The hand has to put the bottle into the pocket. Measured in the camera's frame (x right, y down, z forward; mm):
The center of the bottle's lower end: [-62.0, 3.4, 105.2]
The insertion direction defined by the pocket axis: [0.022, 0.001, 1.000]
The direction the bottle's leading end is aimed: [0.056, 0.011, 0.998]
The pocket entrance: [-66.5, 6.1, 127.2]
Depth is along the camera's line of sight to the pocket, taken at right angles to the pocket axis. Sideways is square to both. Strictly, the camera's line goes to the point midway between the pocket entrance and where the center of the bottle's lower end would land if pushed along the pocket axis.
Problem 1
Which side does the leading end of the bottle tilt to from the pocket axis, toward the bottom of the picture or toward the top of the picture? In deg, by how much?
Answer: 1° down
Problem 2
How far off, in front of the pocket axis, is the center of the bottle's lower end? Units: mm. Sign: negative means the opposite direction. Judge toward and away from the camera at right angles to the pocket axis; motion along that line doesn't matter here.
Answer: 5.2
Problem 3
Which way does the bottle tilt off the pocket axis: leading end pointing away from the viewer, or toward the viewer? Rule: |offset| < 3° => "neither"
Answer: neither
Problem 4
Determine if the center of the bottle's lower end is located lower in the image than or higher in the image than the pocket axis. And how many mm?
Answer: 2.4 mm higher
